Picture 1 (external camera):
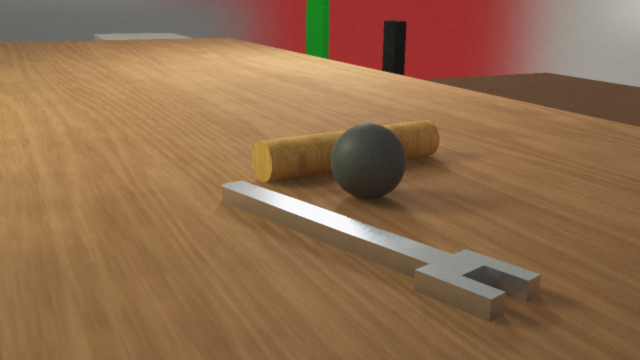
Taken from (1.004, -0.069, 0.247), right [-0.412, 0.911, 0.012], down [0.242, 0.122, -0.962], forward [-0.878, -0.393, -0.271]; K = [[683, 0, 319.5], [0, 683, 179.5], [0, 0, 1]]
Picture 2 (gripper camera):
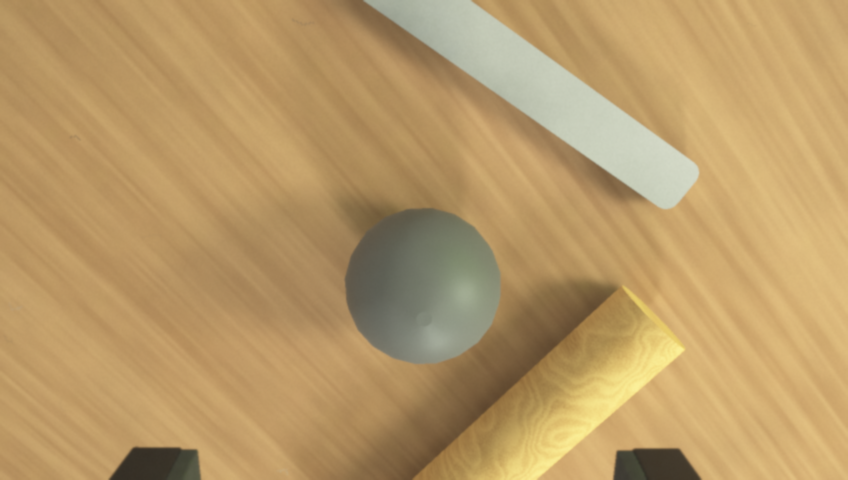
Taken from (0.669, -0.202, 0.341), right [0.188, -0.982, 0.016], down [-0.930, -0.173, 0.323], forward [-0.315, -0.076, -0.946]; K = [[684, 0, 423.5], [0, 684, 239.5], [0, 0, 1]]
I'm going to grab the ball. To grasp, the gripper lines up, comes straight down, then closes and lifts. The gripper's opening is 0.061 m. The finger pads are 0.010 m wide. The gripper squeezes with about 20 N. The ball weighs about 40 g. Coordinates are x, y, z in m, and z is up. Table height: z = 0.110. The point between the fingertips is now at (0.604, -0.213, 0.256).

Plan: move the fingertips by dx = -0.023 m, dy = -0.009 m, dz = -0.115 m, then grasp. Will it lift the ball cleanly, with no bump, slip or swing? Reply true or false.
true

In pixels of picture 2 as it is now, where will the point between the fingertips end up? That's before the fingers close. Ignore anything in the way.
(424, 304)

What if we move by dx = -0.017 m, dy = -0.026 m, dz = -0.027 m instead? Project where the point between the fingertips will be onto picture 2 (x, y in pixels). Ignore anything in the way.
(524, 476)

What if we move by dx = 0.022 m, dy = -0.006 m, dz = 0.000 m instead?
(482, 353)
